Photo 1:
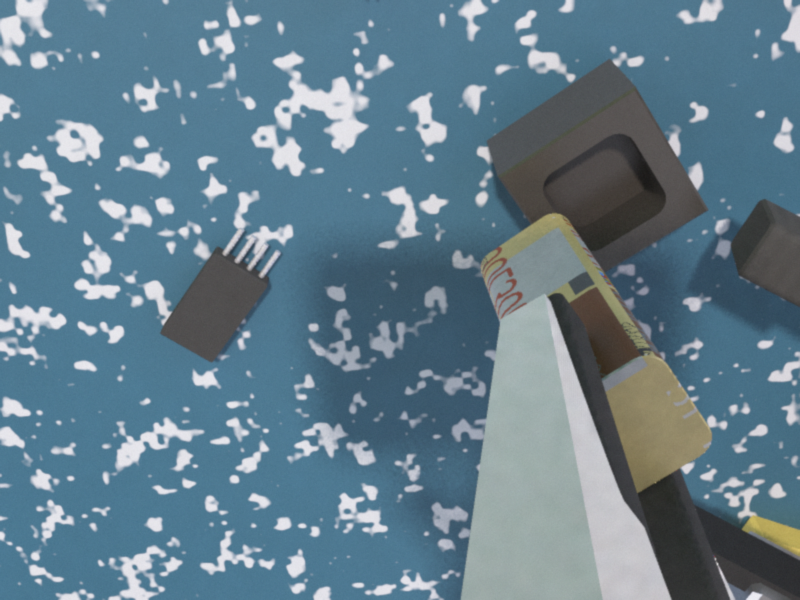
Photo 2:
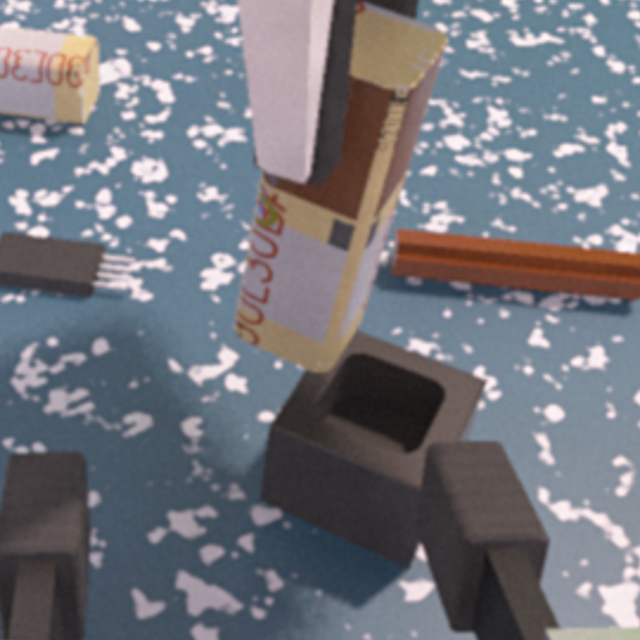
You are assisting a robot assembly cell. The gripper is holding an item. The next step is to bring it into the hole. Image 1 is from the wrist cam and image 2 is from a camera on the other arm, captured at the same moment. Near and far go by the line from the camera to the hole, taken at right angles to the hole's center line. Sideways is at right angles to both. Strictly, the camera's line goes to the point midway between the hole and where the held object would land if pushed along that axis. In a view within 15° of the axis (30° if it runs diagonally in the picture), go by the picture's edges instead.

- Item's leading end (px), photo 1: (542, 272)
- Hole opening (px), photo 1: (604, 194)
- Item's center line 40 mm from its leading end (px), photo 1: (614, 409)
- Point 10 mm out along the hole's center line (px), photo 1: (619, 218)
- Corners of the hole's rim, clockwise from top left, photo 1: (535, 183), (624, 125), (673, 205), (586, 258)
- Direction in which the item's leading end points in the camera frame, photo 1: [-0.06, -0.41, 0.91]
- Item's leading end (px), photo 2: (298, 323)
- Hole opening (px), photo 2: (381, 400)
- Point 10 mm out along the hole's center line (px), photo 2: (392, 353)
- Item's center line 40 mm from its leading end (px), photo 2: (358, 80)
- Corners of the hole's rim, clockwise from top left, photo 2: (351, 347), (451, 386), (414, 460), (309, 416)
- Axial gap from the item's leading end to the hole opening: 9.8 mm
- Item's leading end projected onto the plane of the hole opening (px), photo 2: (291, 370)
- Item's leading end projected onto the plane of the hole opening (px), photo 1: (533, 245)
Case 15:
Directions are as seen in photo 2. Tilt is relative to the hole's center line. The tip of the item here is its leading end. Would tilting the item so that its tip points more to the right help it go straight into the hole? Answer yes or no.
yes
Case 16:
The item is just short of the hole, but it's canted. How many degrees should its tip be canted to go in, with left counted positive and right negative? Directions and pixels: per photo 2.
-4°
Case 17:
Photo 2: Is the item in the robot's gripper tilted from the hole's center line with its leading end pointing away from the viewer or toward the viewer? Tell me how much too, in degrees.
0 degrees
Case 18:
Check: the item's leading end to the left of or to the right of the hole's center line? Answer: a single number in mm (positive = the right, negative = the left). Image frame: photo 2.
-13.6
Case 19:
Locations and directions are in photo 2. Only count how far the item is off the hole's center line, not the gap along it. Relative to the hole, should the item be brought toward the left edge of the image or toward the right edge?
It should be brought toward the right edge.
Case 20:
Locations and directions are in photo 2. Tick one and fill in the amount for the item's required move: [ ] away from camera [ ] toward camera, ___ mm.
Toward camera, 2.7 mm
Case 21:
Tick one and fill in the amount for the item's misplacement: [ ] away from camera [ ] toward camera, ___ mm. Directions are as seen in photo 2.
Away from camera, 2.7 mm
